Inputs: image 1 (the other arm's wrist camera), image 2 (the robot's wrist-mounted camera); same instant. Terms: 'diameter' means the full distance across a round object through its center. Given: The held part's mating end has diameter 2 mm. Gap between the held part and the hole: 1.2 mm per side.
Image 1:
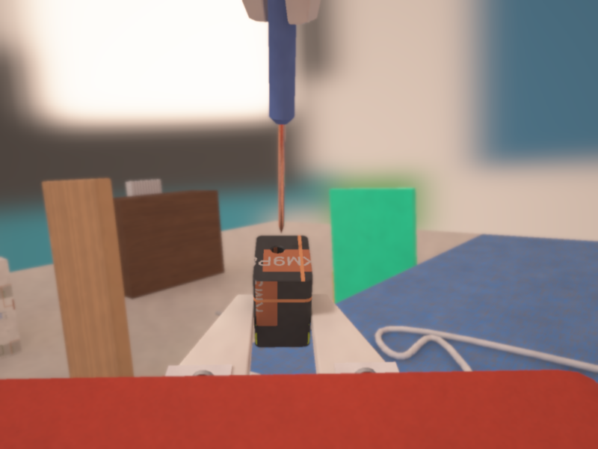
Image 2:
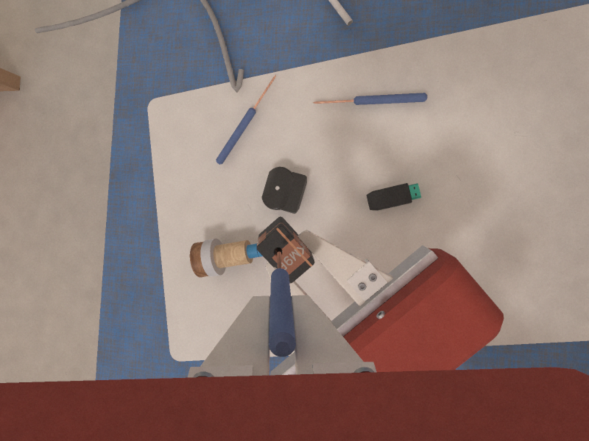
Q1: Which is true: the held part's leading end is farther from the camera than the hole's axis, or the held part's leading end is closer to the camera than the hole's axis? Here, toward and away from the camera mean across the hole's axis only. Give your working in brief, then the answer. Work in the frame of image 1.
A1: Image 1: leading end at [281, 233], hole at [277, 249]
Image 2: leading end at [279, 252], hole at [278, 251]
Let g be the gap along the axis, d the offset away from image 1's camera, and s the offset to the right in image 1
s ≈ 1.2 mm
In image 1 it looks 5.5 mm out along the axis: 0.85 g + 0.53 d = 5.5
In image 2 it looks 0.1 mm out along the axis: 0.26 g - 0.74 d - 0.62 s = 0.1
Solving: g = 5.9 mm, d = 0.9 mm
Answer: Farther
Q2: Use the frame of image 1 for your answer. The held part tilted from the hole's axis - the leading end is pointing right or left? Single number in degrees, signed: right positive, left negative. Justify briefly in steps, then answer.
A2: Leading end at [281, 233]
50 mm back along its center line: [281, 80]
If it were straight, that would be at [281, 80]
The difference has a component of 0.0 px left
At about 3.5 px/mm, that's 0.0 / 3.5 = 0.0 mm
Its tail end leans asin(0.0 / 50) = 0° that way
Answer: 0
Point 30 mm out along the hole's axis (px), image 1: [277, 167]
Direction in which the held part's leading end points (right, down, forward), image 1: [-0.02, 0.88, 0.48]
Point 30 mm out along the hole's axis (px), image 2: [278, 268]
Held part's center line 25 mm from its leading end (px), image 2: [279, 266]
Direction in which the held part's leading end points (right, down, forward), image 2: [-0.05, -0.19, 0.98]
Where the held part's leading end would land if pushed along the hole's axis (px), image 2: [278, 249]
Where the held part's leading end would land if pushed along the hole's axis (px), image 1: [281, 247]
